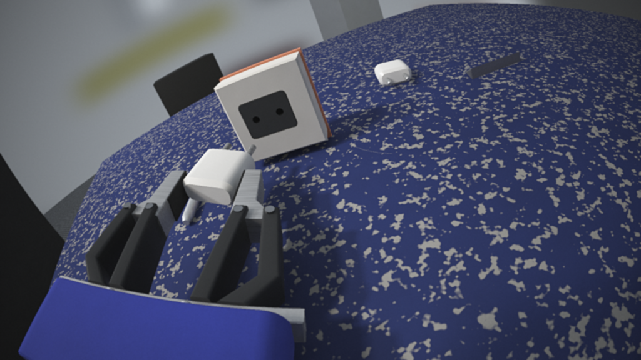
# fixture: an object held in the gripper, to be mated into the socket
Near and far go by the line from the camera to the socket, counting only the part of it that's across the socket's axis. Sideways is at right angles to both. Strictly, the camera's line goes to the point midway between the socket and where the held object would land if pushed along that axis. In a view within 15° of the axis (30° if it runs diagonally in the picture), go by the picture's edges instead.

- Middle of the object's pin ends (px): [241, 145]
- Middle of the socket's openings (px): [267, 115]
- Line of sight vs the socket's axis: 25°
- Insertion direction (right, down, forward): [0.00, -0.57, 0.82]
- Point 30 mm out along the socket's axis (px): [260, 133]
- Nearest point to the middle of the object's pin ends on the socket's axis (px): [262, 128]
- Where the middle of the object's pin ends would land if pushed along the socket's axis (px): [247, 131]
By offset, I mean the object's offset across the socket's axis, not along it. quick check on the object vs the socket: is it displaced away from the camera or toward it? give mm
away from the camera, 19 mm
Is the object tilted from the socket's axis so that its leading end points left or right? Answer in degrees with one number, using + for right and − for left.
7
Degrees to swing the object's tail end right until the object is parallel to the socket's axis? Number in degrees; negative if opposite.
7
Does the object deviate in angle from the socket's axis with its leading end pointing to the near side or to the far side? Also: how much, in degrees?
Near side, 8°
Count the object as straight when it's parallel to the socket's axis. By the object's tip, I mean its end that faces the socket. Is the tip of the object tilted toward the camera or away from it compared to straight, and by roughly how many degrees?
Toward the camera, 8°
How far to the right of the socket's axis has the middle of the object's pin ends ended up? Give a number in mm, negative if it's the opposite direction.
-9
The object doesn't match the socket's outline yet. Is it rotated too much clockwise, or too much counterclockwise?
It's rotated too much clockwise.
